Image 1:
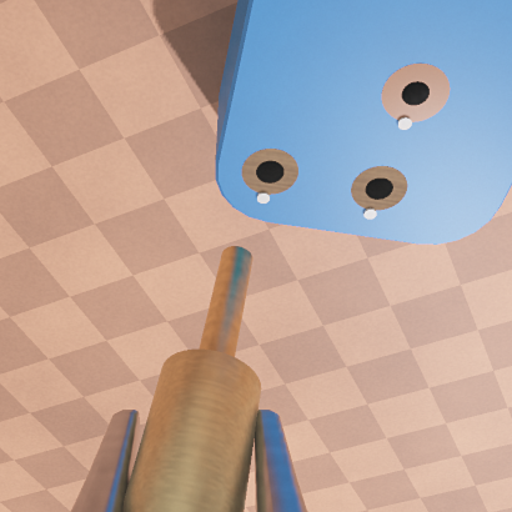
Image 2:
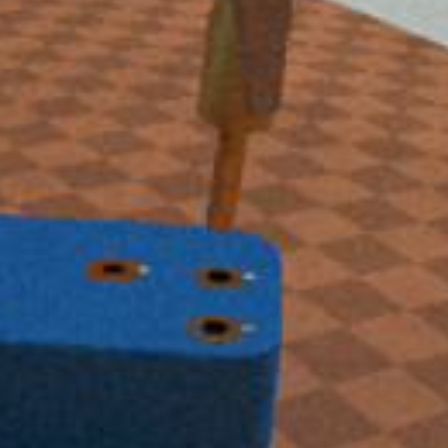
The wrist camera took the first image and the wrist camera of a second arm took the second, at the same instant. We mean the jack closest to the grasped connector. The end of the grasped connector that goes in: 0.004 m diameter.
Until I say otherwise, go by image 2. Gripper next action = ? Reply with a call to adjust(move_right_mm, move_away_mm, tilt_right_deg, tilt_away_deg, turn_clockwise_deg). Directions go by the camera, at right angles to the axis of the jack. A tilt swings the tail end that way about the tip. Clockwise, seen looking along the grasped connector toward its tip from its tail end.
adjust(0.4, 5.0, -5, 8, 0)
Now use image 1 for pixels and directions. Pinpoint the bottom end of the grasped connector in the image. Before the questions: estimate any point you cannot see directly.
(237, 253)
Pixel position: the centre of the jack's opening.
(270, 171)
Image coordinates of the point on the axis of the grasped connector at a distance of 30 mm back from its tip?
(185, 501)
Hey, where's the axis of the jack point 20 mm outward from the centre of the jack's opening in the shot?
(276, 266)
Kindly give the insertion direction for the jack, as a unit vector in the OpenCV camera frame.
[0.00, -0.52, 0.85]
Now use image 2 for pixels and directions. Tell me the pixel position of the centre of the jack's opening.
(215, 327)
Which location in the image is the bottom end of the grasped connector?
(219, 226)
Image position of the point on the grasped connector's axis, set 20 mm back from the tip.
(238, 101)
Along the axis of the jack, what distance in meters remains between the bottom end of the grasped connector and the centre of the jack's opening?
0.019 m
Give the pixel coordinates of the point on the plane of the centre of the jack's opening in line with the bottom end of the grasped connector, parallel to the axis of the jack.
(211, 344)
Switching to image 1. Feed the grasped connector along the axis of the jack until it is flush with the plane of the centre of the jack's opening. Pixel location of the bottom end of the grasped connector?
(238, 165)
